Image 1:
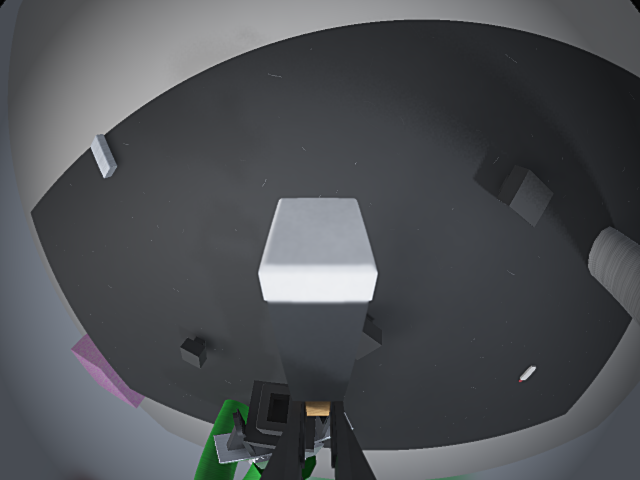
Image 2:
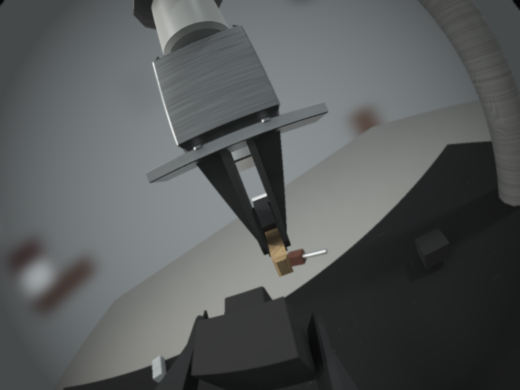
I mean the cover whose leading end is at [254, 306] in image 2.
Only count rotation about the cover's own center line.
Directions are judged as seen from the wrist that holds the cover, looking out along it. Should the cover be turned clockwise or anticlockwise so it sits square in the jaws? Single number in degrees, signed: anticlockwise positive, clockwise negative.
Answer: -23
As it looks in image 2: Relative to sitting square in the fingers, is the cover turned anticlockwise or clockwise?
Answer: anticlockwise
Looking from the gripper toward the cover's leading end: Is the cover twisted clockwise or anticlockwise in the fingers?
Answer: anticlockwise
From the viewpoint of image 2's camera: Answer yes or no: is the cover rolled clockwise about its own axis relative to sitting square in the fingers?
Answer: no
